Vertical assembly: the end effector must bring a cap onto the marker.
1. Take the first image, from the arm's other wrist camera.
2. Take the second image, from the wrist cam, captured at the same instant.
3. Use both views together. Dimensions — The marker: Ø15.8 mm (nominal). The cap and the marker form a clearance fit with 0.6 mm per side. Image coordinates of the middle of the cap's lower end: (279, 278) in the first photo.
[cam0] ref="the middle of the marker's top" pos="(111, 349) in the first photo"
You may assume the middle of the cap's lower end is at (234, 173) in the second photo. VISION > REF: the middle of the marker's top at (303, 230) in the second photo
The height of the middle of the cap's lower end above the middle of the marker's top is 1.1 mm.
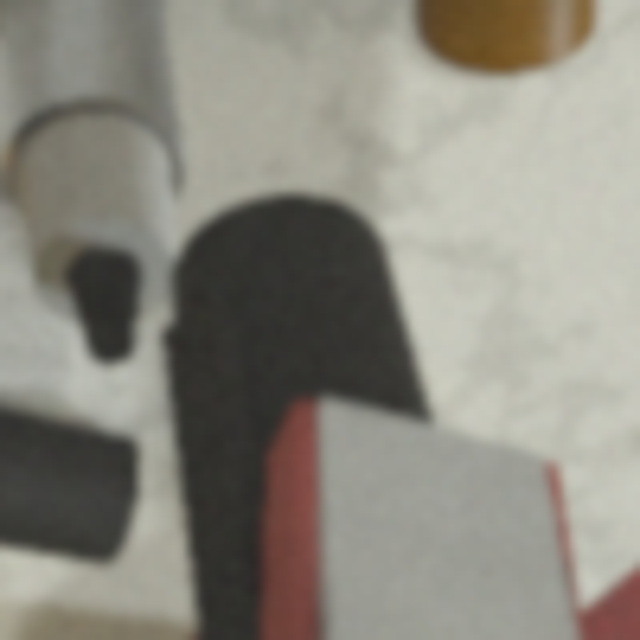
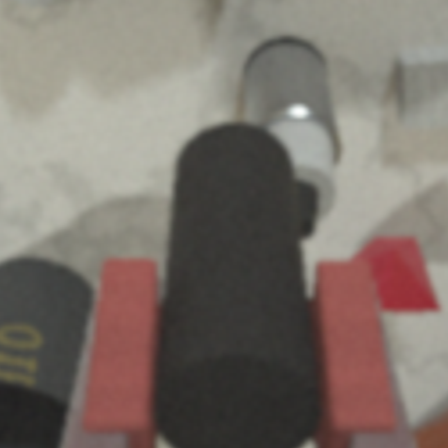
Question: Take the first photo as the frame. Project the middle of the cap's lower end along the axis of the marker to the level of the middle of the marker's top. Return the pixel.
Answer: (278, 270)

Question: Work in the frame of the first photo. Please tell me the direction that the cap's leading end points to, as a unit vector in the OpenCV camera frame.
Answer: [-0.16, -0.73, 0.67]

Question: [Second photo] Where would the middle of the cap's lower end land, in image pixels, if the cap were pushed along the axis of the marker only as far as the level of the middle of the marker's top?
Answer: (234, 169)

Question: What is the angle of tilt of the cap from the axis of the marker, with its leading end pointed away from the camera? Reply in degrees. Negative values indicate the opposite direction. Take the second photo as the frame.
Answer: 0

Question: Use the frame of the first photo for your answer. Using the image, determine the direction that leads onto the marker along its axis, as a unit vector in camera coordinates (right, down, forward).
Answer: [-0.15, -0.73, 0.67]

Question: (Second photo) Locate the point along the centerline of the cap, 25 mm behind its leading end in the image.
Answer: (235, 265)

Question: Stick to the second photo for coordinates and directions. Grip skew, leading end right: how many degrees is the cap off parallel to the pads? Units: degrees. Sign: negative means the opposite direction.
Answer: +1

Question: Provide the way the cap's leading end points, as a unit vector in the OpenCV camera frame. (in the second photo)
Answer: [0.00, -0.59, 0.81]

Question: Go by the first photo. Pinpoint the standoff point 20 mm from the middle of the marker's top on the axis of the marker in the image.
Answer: (125, 509)

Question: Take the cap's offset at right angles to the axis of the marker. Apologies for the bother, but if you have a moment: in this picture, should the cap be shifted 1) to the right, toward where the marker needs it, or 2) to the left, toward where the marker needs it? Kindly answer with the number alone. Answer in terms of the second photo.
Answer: 1

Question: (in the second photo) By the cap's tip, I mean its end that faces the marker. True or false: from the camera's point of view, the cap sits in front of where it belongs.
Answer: True

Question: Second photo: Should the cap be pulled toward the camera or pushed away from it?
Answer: pushed

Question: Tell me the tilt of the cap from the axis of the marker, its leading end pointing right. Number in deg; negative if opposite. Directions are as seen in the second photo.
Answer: 0

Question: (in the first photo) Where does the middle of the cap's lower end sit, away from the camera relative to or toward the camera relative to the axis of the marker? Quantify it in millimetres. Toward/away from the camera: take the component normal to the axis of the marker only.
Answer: 7 mm toward

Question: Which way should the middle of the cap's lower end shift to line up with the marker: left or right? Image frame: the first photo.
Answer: Left

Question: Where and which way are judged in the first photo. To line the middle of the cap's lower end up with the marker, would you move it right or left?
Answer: Left
